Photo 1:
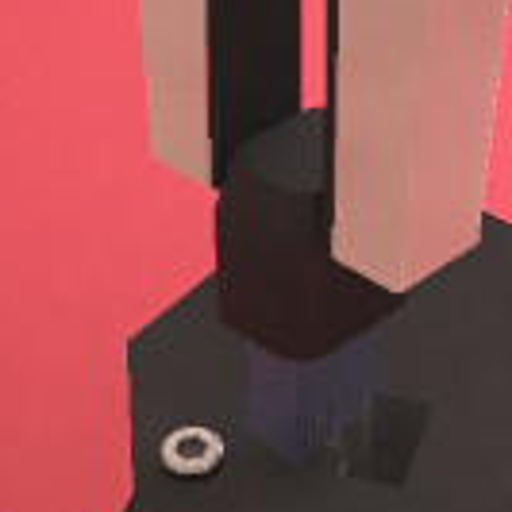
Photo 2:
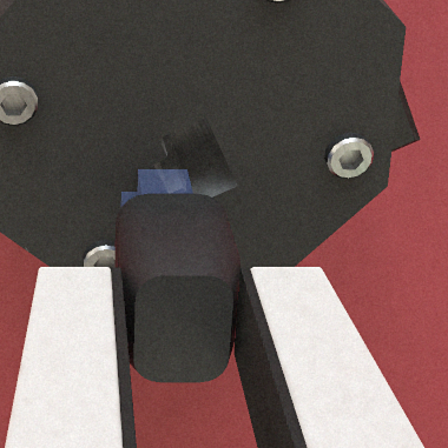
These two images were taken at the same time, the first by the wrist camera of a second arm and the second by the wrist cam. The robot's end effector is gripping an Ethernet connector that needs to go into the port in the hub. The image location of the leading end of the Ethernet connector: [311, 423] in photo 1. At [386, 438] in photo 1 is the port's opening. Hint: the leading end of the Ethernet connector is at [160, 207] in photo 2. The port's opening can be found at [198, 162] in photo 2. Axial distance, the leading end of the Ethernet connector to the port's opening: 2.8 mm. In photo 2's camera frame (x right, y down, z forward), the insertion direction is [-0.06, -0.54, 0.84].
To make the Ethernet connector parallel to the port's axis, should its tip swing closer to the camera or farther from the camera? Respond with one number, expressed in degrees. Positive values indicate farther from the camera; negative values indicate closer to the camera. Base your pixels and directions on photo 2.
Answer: -7
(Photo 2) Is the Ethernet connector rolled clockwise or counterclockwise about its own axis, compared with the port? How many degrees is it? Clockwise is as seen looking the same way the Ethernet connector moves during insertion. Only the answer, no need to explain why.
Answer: 26° clockwise
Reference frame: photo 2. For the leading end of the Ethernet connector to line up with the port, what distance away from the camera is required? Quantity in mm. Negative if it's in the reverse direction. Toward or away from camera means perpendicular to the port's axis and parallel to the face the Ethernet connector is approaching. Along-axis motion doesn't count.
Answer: -4
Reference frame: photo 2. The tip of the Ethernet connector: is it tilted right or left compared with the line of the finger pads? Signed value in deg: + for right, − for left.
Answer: 0
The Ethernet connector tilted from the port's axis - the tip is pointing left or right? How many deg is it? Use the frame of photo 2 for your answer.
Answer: 1° right
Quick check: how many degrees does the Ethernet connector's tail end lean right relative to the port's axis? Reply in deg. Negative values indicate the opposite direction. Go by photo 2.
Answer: -1
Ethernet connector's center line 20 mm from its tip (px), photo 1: [313, 263]
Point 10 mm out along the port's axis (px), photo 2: [210, 199]
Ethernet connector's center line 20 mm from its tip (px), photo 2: [172, 274]
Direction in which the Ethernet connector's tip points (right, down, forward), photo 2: [0.00, -0.44, 0.90]
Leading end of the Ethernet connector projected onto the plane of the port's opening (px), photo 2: [158, 197]
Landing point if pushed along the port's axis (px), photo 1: [312, 442]
